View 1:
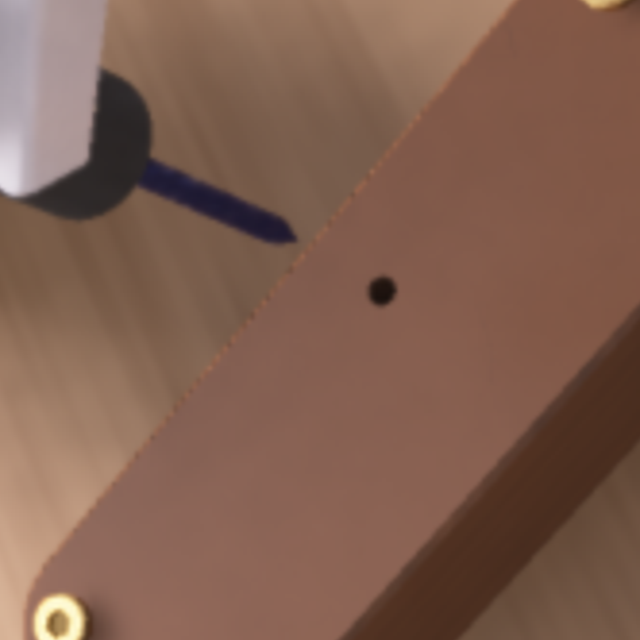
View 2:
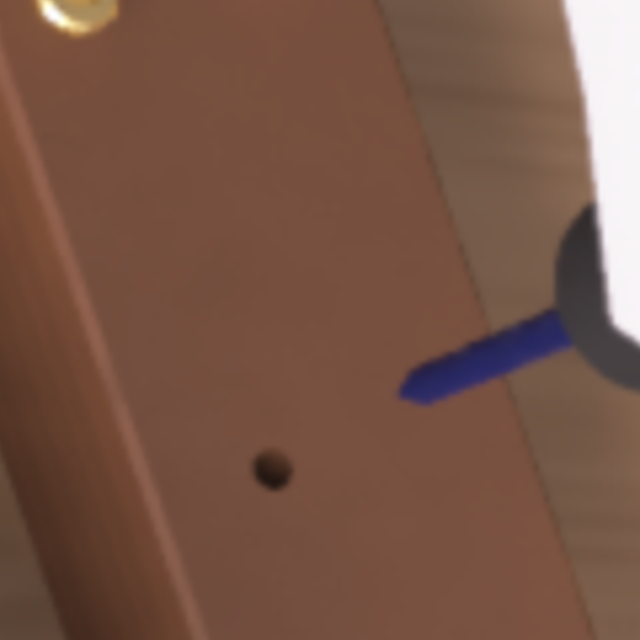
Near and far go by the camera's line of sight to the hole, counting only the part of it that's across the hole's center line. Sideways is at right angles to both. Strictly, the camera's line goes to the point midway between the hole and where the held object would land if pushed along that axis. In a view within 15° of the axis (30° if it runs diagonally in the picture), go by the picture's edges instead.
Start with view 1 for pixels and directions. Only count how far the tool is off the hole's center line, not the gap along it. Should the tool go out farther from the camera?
Yes

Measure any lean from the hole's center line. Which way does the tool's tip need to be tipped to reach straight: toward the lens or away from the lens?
Away from the lens, by 2°.

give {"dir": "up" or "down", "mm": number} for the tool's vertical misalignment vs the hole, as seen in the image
{"dir": "up", "mm": 1}

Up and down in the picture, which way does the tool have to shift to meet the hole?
Down

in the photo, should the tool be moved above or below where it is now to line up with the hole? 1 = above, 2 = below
2
